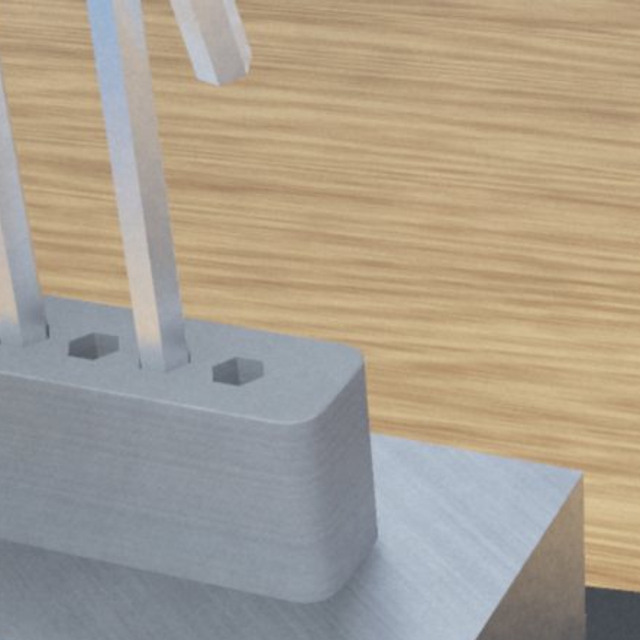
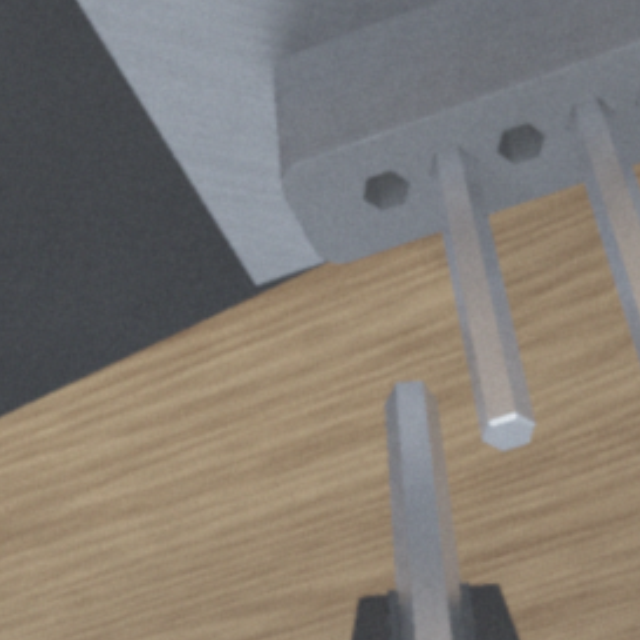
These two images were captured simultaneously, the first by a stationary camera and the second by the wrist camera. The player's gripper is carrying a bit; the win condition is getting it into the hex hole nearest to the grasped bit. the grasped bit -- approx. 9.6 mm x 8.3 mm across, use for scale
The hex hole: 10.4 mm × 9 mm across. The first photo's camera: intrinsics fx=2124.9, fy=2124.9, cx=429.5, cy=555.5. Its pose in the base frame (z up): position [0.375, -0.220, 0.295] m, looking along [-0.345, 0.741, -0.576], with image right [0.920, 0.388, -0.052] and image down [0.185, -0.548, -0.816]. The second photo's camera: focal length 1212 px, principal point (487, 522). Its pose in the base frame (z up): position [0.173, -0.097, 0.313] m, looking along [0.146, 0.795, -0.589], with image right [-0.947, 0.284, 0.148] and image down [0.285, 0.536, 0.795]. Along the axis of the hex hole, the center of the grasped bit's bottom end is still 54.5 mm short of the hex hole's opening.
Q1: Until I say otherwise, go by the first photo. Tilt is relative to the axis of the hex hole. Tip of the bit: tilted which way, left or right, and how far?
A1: 10° to the right

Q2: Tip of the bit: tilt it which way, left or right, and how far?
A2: 10° to the left

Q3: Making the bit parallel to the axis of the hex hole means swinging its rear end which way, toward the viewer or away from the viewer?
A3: Away

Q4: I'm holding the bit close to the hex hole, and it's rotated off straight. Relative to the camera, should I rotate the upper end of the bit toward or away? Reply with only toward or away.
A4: away

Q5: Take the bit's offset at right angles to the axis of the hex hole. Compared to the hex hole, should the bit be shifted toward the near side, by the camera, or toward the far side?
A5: Toward the near side, 1.9 mm.

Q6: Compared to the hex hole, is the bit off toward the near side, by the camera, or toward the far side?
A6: Toward the far side, 1.9 mm.

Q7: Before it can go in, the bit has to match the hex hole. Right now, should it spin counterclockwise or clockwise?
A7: counterclockwise

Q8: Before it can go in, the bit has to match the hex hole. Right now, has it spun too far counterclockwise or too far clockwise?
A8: clockwise

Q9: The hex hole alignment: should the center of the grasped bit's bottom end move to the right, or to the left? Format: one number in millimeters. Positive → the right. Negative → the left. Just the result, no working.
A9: -3.8

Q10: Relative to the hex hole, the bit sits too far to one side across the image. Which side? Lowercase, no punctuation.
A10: right
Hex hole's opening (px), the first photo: (238, 371)
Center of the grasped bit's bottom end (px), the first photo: (225, 69)
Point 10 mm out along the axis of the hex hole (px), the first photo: (232, 321)
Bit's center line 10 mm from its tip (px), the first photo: (208, 18)
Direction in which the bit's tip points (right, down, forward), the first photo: [0.20, 0.63, 0.75]
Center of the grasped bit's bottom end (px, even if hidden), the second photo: (410, 400)
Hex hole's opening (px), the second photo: (386, 190)
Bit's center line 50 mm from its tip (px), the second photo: (427, 572)
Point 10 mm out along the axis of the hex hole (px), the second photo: (391, 222)
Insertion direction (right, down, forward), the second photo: [-0.15, -0.79, 0.59]
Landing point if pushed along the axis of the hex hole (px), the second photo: (381, 207)
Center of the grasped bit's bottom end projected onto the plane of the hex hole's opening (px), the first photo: (259, 363)

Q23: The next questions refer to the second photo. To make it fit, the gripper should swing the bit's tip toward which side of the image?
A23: Left

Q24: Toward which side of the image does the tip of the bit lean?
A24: Right
